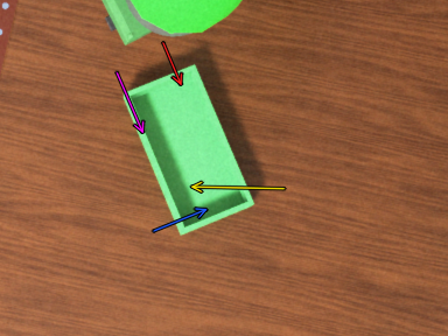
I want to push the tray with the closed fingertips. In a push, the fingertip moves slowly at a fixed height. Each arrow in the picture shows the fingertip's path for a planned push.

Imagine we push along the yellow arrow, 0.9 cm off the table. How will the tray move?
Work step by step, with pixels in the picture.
The push goes from [284, 188] to [192, 186].
In the picture, it goes mostly left.
The center of mass is at [187, 150].
The push's line passes below the center of mass.
Pushing left, below the center of mass, turns it clockwise.
Answer: It slides, and turns clockwise by about 30° (seen from above).
